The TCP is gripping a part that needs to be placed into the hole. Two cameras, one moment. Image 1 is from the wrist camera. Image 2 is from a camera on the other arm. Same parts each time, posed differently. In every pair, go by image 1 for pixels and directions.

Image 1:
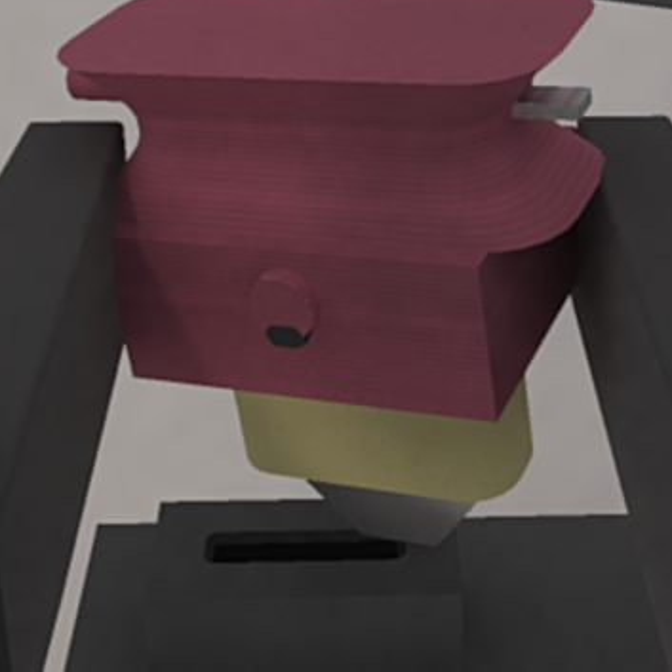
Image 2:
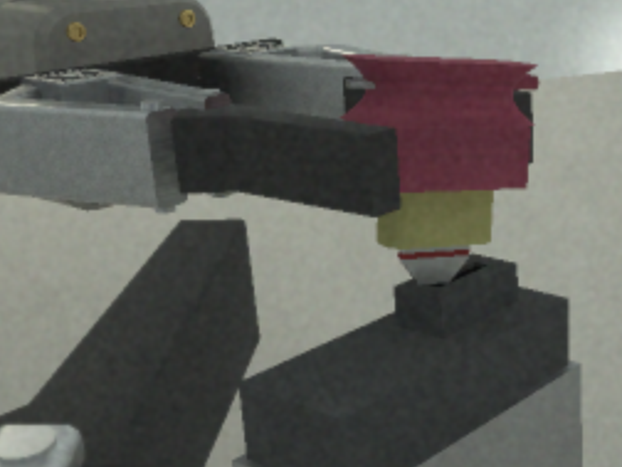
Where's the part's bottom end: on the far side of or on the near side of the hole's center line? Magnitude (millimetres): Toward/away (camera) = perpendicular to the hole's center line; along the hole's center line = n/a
0.3 mm to the far side

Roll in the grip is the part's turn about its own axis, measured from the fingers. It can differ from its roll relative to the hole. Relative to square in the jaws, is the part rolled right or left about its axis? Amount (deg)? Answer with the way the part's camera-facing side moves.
24° left

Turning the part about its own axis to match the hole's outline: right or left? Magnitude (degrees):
24° right

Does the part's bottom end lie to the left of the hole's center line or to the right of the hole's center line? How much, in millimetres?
8.8 mm right

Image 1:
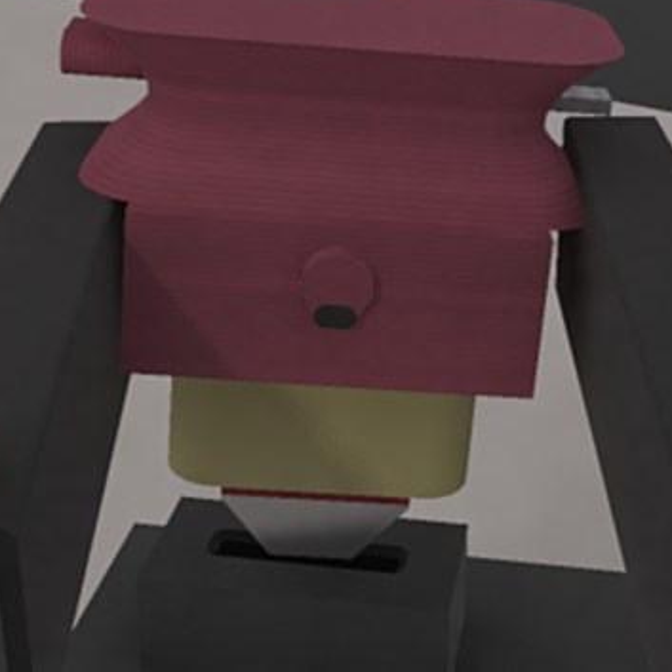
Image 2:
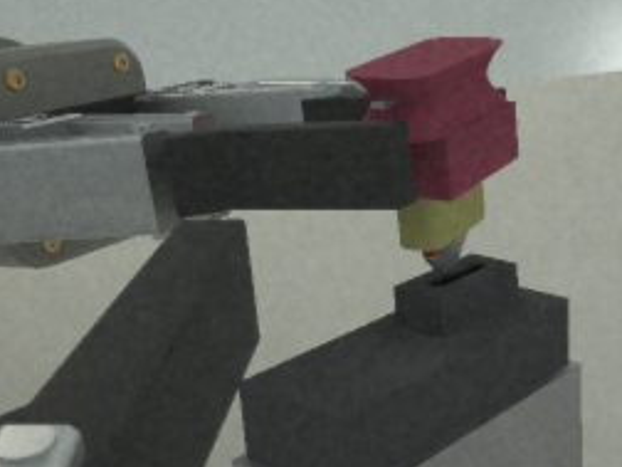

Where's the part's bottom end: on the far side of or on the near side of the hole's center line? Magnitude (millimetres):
2.2 mm to the near side

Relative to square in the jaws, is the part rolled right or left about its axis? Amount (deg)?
0°

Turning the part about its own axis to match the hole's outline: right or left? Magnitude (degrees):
11° left

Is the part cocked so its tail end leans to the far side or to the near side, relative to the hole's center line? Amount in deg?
1° to the near side

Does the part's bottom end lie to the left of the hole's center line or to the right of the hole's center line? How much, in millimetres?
0.3 mm right

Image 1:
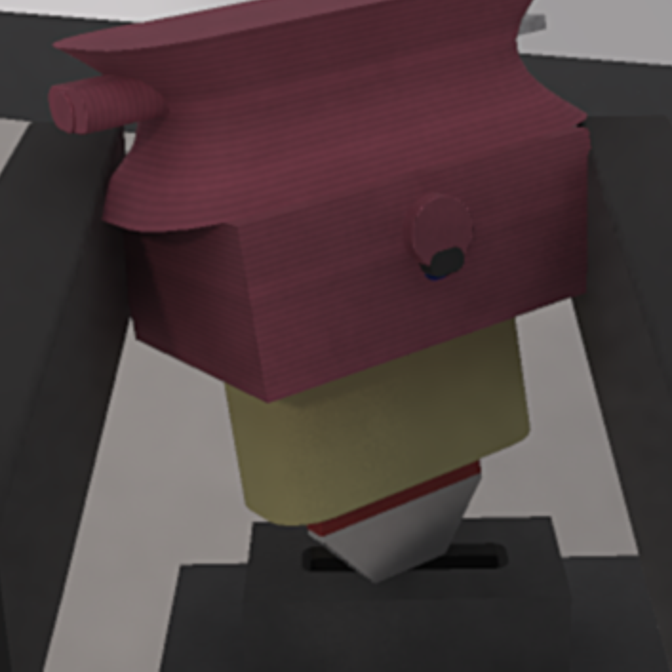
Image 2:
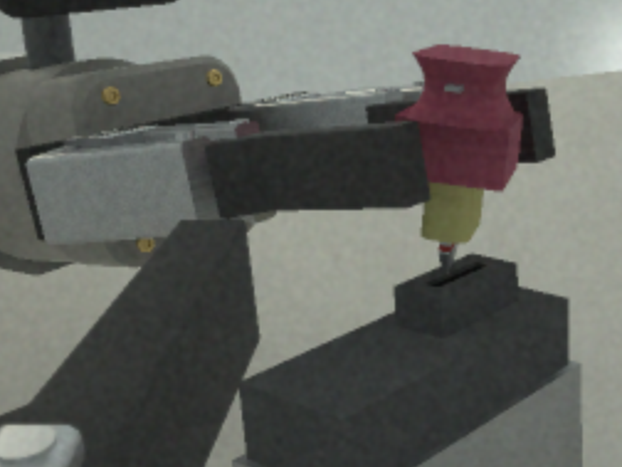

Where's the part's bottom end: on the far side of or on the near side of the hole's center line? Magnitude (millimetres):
2.9 mm to the near side

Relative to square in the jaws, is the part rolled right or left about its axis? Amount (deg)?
31° right

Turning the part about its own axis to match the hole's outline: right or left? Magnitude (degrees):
31° left

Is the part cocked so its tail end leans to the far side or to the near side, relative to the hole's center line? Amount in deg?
4° to the far side

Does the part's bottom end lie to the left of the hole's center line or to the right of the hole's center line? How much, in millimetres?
0.2 mm right

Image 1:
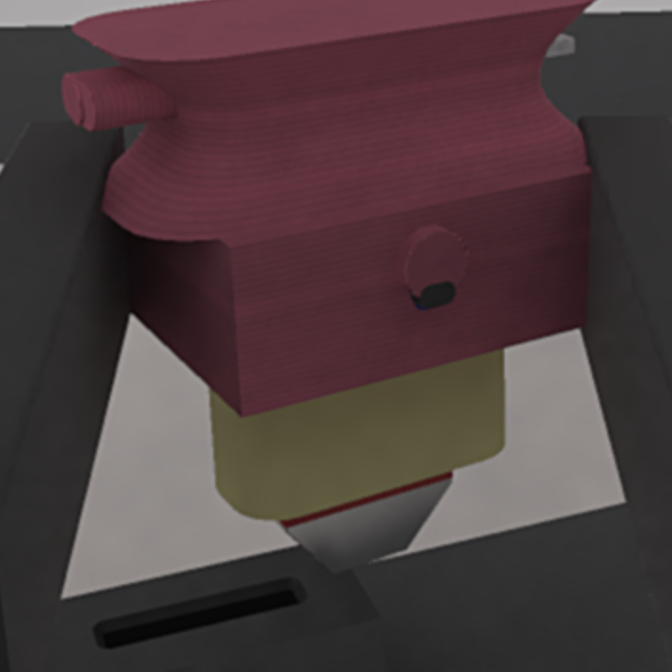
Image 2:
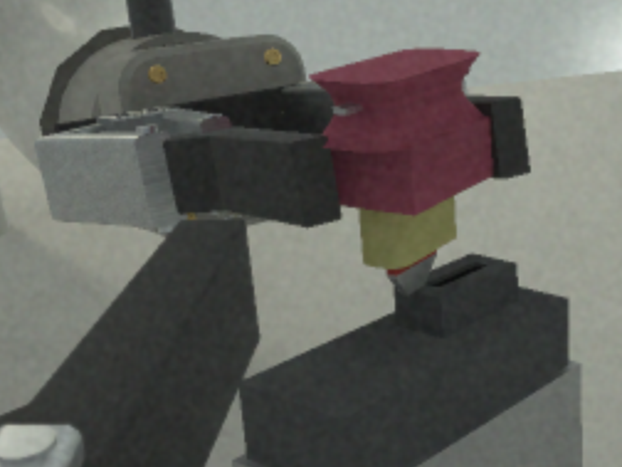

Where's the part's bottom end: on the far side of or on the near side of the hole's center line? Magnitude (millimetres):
4.1 mm to the far side

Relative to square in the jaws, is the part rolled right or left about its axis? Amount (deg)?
27° right

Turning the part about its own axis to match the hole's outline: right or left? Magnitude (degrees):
9° left

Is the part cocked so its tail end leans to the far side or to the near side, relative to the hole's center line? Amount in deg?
0°

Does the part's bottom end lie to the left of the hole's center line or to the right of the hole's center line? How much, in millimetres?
14.8 mm right

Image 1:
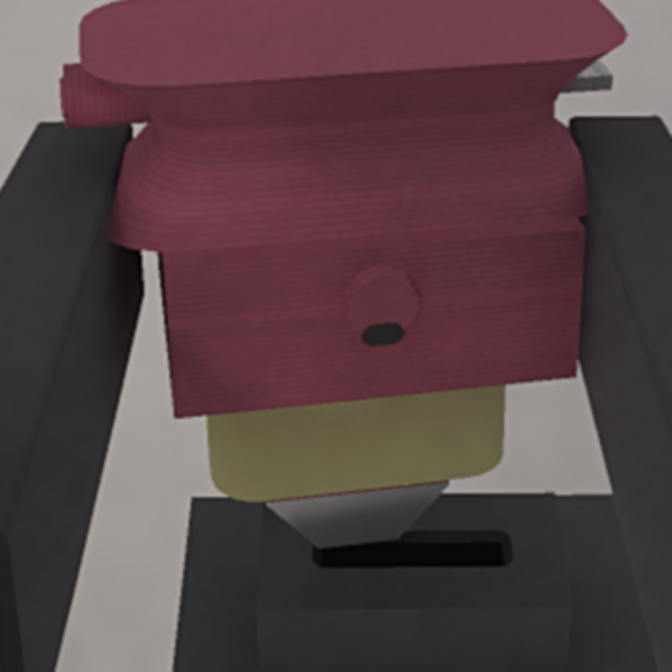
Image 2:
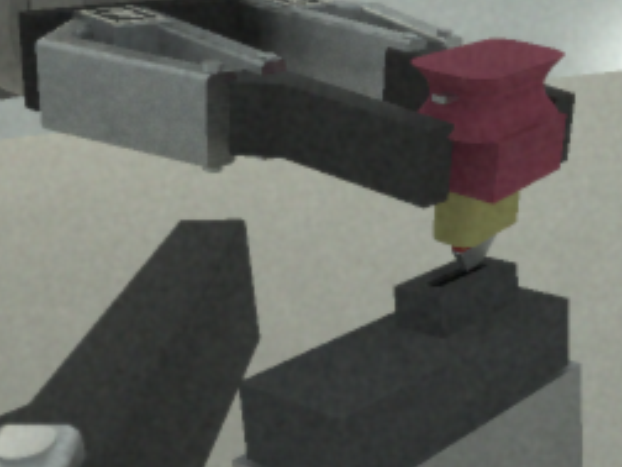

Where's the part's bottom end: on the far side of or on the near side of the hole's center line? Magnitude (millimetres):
0.3 mm to the far side

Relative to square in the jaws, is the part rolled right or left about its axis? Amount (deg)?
9° right

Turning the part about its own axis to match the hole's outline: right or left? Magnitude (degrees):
9° left

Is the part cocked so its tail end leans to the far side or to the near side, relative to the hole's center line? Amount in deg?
8° to the far side

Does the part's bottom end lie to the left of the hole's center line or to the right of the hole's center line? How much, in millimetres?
5.1 mm left

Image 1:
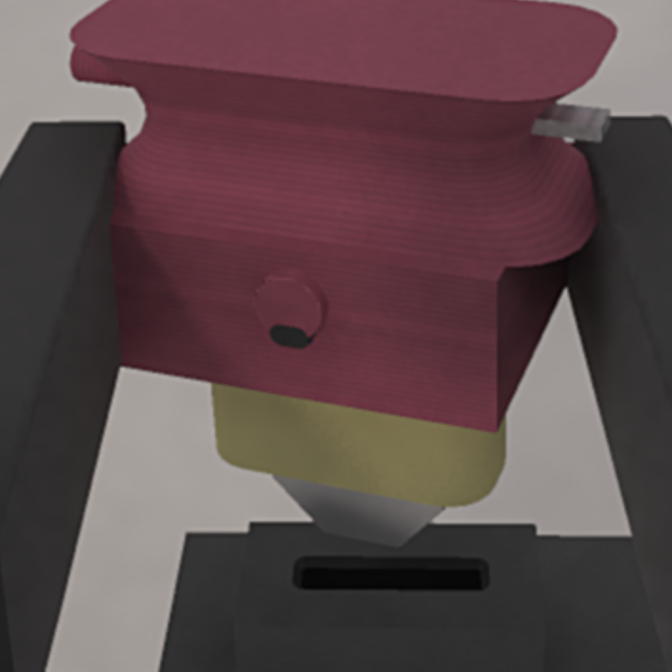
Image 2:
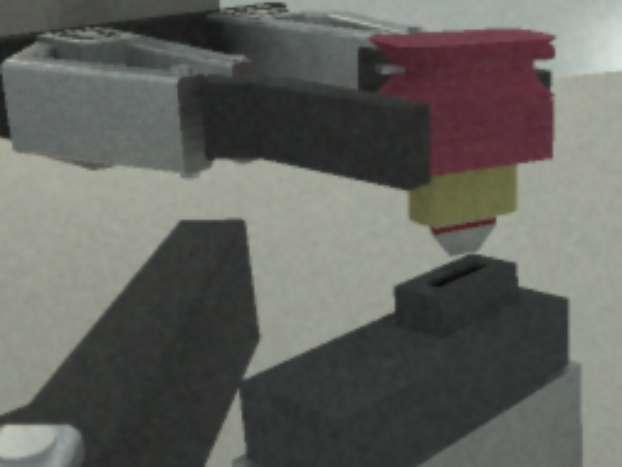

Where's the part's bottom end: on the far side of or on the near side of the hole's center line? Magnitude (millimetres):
0.1 mm to the far side

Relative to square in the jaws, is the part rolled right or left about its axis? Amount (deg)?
21° left

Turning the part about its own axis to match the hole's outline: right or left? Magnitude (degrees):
18° right

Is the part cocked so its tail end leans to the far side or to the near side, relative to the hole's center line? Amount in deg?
2° to the far side

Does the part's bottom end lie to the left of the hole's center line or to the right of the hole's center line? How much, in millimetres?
2.6 mm left
